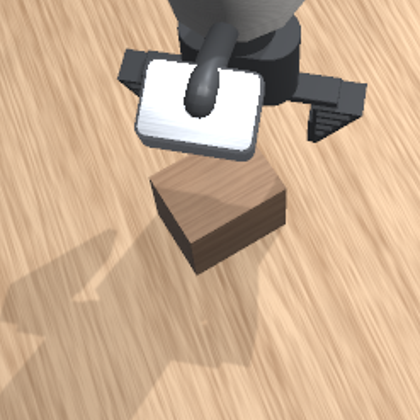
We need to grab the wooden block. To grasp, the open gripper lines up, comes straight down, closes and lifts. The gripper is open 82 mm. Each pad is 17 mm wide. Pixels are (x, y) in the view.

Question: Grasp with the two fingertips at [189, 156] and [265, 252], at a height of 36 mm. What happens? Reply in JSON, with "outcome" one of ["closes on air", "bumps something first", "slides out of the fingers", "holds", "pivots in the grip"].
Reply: {"outcome": "holds"}
